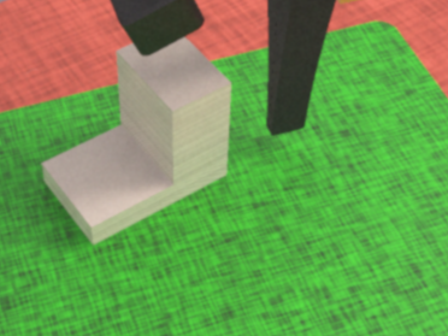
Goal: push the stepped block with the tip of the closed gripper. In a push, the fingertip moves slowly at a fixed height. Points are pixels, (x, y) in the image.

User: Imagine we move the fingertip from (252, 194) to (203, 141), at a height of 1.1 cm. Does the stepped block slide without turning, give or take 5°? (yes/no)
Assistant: no
